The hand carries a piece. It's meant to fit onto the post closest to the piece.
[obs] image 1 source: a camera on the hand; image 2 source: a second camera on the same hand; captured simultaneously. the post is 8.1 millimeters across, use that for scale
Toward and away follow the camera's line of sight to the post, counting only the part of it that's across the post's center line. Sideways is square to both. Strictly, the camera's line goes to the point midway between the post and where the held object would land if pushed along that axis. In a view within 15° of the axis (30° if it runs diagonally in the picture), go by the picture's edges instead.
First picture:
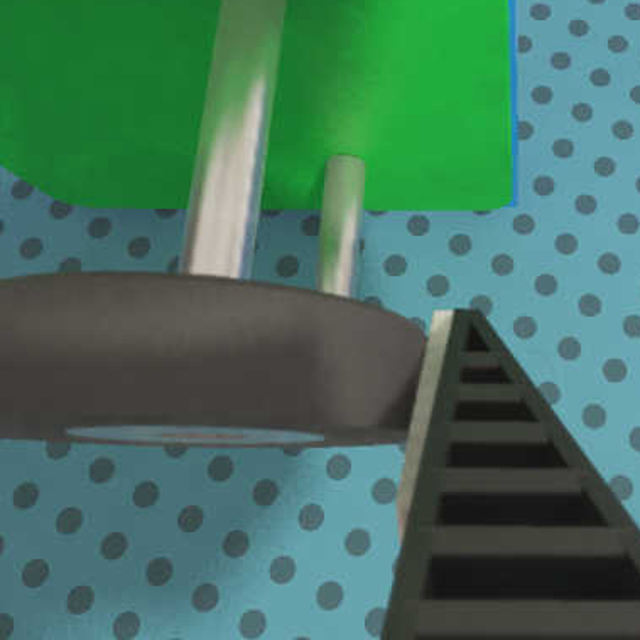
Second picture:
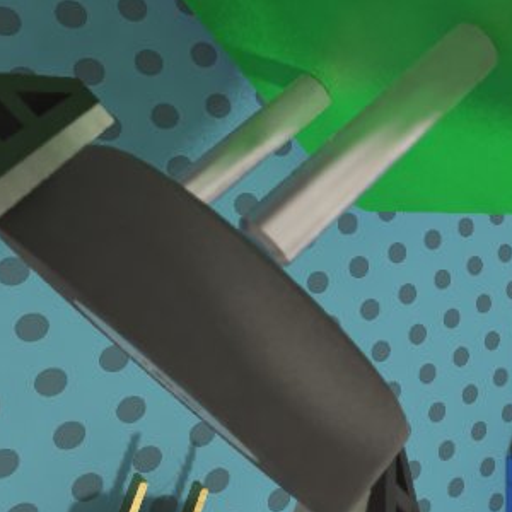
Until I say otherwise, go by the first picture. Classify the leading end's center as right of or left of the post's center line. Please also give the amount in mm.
Right, 1.1 mm
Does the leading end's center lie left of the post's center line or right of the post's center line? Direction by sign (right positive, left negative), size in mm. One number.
1.1
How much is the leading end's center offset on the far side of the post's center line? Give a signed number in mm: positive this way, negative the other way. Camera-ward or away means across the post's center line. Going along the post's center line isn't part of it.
-4.7
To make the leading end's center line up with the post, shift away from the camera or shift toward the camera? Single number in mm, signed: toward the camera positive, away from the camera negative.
-4.7
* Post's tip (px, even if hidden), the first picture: (212, 290)
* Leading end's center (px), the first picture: (217, 328)
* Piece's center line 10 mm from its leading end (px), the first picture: (205, 419)
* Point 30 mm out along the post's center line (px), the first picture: (172, 561)
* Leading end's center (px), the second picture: (251, 302)
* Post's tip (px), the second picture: (258, 248)
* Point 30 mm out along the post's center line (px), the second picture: (33, 456)
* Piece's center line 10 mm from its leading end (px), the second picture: (181, 370)
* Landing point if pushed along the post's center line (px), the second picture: (286, 268)
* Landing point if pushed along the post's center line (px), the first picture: (224, 282)
